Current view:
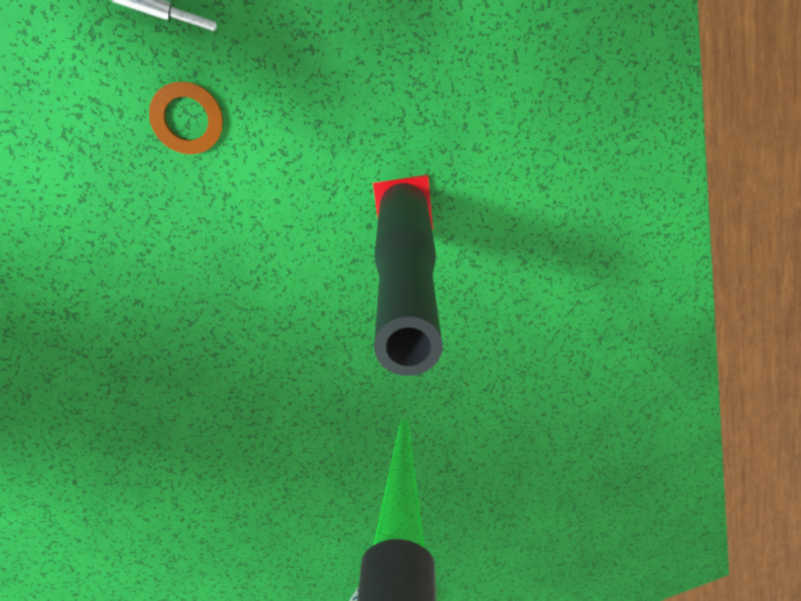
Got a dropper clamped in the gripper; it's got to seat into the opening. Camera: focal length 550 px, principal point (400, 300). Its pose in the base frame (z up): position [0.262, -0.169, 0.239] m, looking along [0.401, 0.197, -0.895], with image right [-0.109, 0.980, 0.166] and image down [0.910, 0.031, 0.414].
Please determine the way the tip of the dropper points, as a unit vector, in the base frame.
[-0.04, 0.20, -0.98]
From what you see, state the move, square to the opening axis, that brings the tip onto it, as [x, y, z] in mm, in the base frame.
[-20.6, -1.2, 0.6]
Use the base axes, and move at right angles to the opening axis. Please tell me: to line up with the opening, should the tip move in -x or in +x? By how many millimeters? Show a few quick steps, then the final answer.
Move right ≈ 1.7 mm, along [-0.13, 0.98, 0.16]
Move away from the camera ≈ -20.6 mm, along [0.99, 0.14, -0.01]
x: 1.7 × -0.13 + -20.6 × 0.99 = -20.6 mm
Answer: -x, 20.6 mm
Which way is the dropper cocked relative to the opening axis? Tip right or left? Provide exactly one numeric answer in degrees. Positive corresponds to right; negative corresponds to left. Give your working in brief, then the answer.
Tip at (404, 422)
50 mm back along its center line: (397, 581)
If it were straight, that would be at (406, 581)
The difference has a component of 9.2 px left
At about 4.99 px/mm, that's 9.2 / 4.99 = 1.8 mm
Its back end leans asin(1.8 / 50) = 2° that way, so its tip points right
Answer: 2
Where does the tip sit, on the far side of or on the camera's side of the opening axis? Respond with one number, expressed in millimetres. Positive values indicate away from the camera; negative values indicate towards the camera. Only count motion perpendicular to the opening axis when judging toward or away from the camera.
20.6
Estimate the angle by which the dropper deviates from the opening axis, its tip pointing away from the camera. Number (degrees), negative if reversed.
0
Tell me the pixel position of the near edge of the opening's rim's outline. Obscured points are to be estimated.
(407, 327)
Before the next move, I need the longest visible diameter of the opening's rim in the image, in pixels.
45 px
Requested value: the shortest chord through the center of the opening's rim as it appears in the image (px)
39 px
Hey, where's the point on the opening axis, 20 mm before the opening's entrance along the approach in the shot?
(409, 389)
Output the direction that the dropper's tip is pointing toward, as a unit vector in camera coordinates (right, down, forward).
[0.03, -0.43, 0.90]
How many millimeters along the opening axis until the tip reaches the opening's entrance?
7.0 mm
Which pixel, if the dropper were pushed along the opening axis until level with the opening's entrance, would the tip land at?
(403, 407)
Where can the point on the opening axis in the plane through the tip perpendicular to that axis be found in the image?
(408, 360)
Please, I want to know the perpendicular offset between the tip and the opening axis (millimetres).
20.6 mm
